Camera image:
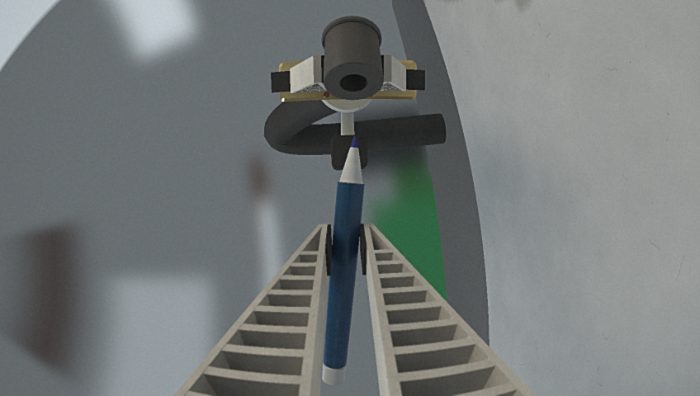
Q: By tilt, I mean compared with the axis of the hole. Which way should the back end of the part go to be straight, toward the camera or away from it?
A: Toward the camera, by 20°.

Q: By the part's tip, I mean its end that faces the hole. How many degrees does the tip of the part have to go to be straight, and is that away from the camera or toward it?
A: 20°, away from the camera

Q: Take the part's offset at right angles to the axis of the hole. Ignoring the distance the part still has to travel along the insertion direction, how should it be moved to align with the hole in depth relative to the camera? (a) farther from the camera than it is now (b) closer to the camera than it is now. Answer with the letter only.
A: b

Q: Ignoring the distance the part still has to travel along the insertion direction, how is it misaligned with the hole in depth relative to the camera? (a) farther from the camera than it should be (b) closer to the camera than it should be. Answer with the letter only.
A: a

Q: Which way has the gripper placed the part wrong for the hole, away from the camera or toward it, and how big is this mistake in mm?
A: Away from the camera, 9.5 mm.

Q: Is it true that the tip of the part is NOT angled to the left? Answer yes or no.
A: yes
